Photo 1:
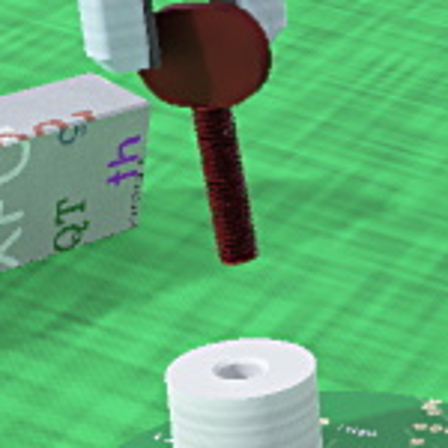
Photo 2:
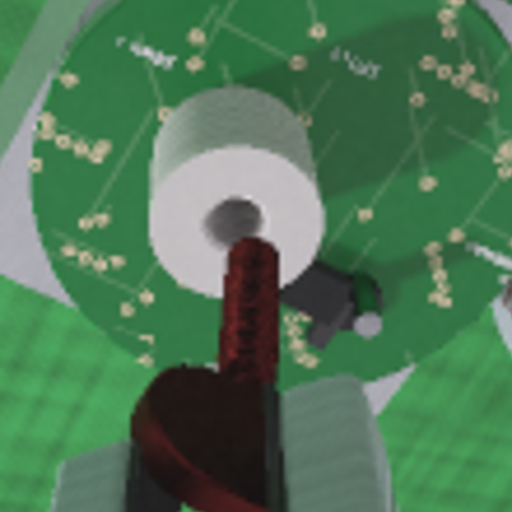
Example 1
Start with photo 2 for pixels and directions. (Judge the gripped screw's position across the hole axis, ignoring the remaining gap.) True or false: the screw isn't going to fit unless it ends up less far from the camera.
False
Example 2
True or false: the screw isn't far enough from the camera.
True
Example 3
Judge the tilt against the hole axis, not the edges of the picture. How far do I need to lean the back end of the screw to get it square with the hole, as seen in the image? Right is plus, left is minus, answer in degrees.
5°
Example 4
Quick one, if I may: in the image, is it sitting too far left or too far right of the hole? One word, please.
right
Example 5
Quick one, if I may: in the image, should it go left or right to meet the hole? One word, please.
left
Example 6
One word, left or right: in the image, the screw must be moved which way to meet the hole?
left
